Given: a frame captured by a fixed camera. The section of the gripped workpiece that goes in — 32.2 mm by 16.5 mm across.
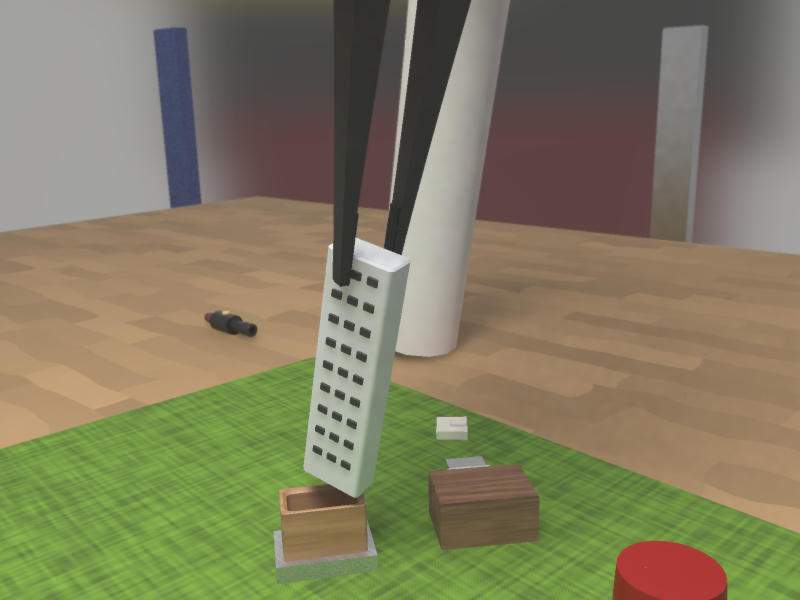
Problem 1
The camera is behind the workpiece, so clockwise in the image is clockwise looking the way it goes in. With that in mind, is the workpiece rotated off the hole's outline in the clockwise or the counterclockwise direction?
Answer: It's rotated off in the clockwise direction.

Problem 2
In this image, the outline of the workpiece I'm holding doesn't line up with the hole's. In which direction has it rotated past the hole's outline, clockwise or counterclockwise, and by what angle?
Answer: Clockwise, 40.7°.

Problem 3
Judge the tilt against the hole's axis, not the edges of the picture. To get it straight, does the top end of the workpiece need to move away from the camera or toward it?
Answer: Away

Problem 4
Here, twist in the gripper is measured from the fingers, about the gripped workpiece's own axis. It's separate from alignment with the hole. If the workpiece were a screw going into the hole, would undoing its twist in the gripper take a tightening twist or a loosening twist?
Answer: It would take a tightening twist of 21.4 degrees.

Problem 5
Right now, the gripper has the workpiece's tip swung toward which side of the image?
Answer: Left

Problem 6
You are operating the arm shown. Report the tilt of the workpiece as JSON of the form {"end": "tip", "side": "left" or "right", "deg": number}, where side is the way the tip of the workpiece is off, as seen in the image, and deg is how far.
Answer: {"end": "tip", "side": "left", "deg": 8.0}

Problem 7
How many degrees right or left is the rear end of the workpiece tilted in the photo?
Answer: 8.0° right.

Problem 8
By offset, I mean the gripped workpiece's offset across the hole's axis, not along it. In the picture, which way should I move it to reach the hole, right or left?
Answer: left

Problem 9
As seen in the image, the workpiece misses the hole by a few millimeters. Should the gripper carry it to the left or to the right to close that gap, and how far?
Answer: To the left, 8 mm
